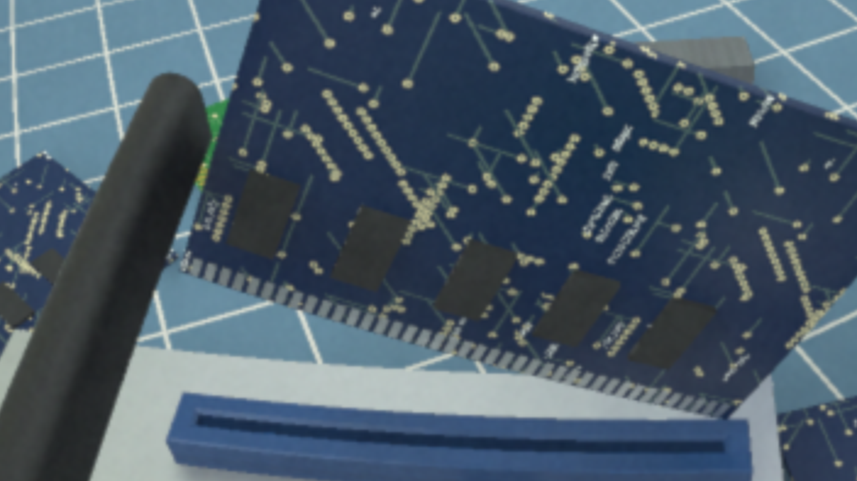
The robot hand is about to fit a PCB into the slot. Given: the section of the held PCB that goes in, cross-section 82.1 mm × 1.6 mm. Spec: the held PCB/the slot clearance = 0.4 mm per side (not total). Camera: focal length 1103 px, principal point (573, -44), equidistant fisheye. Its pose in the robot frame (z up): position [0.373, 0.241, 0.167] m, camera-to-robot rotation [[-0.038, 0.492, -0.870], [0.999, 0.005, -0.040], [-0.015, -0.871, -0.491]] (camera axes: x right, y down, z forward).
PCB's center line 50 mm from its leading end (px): (622, 104)
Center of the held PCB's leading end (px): (467, 355)
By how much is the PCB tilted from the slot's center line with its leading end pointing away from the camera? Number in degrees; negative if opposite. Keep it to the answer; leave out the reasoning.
7.3
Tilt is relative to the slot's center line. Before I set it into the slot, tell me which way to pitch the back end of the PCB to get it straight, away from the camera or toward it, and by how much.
Away from the camera by 7.3°
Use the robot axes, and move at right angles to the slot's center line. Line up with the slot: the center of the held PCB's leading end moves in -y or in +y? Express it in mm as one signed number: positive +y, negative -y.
-4
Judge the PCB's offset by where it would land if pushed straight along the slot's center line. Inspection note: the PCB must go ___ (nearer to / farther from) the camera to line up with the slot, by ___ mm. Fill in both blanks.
Farther from, 1 mm
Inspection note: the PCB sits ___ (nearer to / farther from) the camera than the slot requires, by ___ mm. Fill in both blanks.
Nearer to, 1 mm
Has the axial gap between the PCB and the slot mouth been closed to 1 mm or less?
No
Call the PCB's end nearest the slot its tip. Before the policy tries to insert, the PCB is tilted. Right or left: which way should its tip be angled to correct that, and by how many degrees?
Right, 23.7 degrees
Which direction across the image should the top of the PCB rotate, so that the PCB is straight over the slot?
Left
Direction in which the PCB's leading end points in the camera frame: [-0.40, 0.78, 0.48]
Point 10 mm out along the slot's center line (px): (445, 400)
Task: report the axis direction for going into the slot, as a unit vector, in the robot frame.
[0.00, 0.00, -1.00]
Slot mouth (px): (451, 439)
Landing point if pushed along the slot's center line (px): (478, 440)
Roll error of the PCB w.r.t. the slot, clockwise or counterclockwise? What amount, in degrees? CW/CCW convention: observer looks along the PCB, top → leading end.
Counterclockwise, 3.2°
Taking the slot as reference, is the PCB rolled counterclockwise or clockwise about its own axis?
Counterclockwise
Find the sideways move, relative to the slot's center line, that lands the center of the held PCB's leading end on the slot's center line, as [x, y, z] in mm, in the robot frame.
[0.0, -4.1, 0.0]
